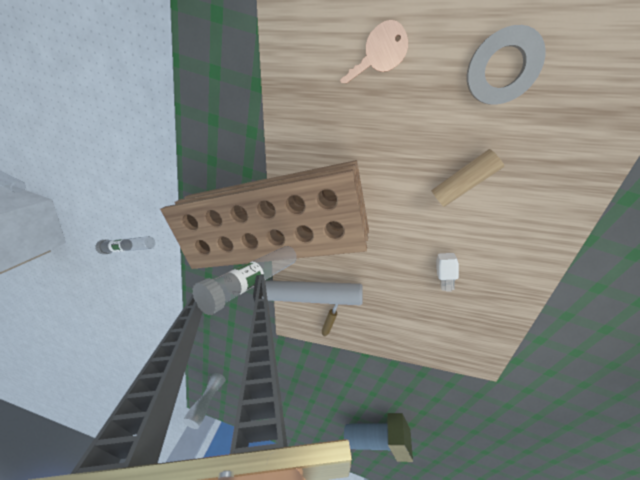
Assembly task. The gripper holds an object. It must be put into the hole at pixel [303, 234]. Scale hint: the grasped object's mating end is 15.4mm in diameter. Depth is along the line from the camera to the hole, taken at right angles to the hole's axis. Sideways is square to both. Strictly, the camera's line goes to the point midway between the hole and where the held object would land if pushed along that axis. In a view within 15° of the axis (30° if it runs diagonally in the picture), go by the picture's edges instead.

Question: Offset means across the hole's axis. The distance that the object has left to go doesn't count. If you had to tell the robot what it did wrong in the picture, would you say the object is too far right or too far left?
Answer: I'd say it's too far left.
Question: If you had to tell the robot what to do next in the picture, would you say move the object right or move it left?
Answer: I'd say move it right.
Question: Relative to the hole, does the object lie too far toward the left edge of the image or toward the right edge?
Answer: It lies too far toward the left edge.
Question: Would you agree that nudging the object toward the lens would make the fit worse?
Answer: No
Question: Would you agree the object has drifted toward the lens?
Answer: No
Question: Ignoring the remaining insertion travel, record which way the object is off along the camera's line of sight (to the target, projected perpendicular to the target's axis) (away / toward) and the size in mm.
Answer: Away, 11.0 mm
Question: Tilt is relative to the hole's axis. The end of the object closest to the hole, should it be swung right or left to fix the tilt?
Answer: It should be swung left.
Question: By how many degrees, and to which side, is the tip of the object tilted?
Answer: 20.5° to the right
